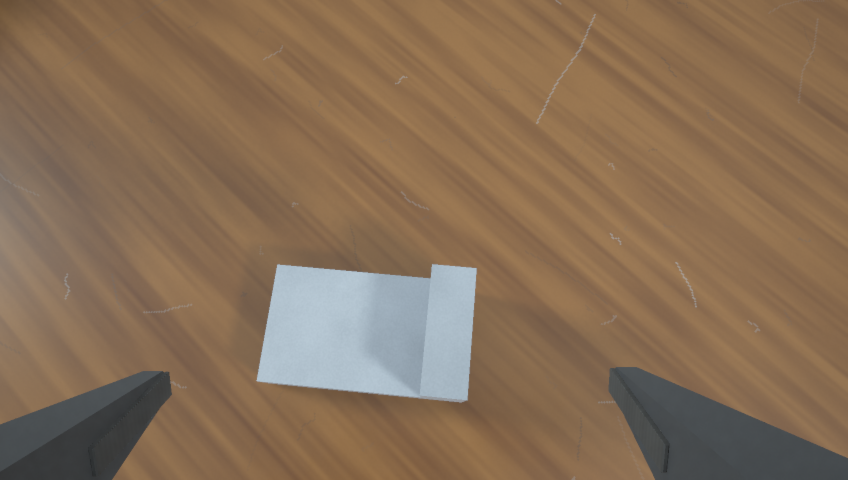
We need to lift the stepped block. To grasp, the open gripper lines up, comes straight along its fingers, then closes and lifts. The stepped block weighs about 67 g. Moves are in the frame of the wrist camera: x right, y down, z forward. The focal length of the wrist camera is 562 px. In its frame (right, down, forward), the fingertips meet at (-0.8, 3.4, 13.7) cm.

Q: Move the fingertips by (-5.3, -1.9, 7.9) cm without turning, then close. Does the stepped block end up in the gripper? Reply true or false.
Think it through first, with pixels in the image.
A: Open fingertips: (126, 282) and (402, 280)
Their height above the table: 2.1 cm
Way in: a finger hits the stepped block at (427, 315).
Answer: false

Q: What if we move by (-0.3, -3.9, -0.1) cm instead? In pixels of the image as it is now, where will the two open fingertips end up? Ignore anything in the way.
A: (156, 223) and (596, 218)

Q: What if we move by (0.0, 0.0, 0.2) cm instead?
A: (175, 380) and (605, 376)

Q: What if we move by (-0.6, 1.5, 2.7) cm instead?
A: (191, 410) and (557, 407)

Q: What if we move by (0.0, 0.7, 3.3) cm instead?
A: (220, 379) and (572, 376)

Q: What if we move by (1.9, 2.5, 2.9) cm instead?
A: (278, 443) and (639, 440)

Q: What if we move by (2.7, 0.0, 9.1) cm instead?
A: (337, 325) and (600, 323)
